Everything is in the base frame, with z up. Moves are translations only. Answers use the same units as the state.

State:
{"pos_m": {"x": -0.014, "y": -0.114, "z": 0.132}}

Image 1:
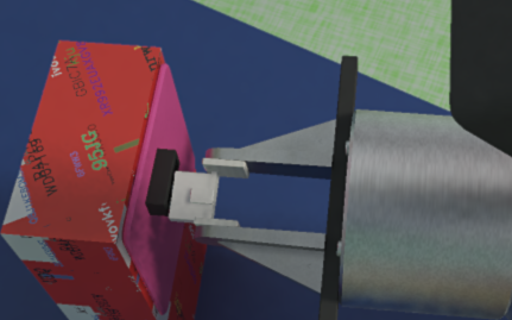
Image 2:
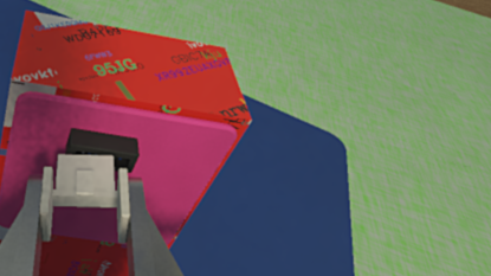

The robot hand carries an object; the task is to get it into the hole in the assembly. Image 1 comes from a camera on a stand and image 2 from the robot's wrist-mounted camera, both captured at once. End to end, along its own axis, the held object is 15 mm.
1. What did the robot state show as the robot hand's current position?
{"x": -0.014, "y": -0.114, "z": 0.132}
